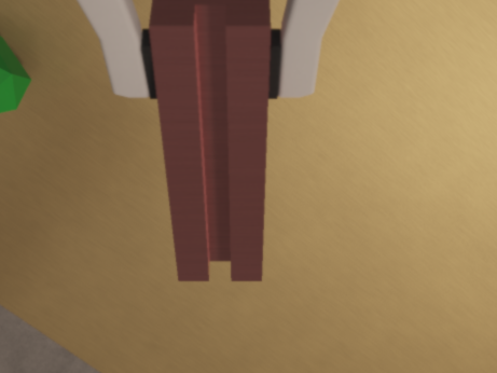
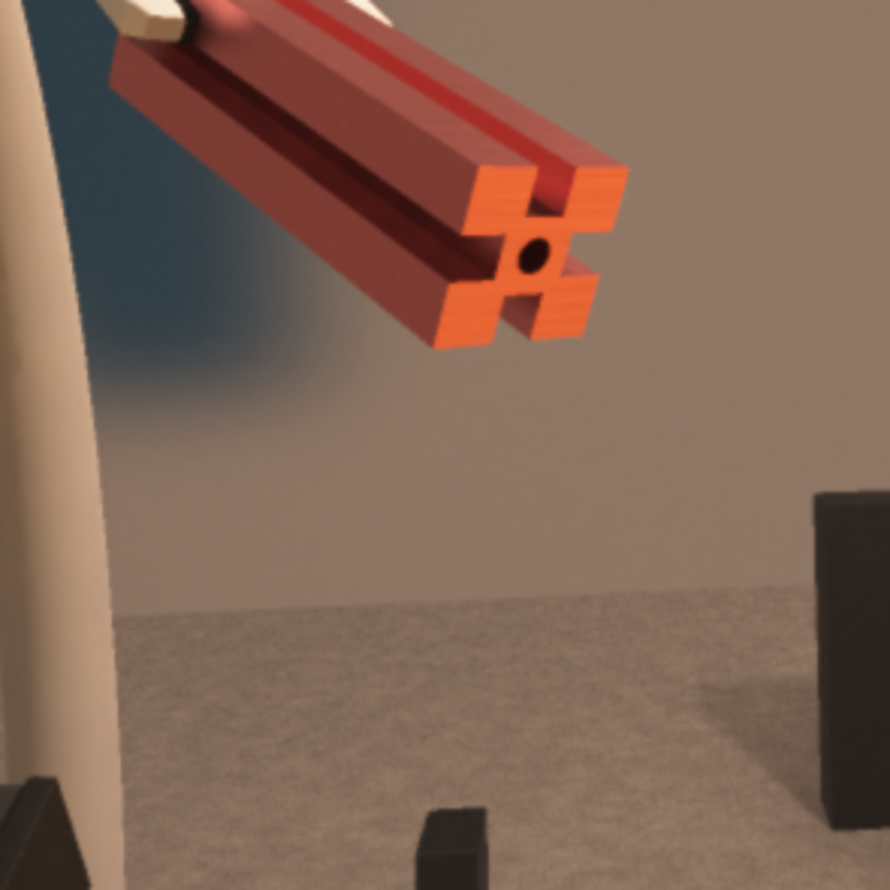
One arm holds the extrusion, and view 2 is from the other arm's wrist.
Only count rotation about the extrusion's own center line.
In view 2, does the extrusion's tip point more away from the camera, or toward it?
Toward
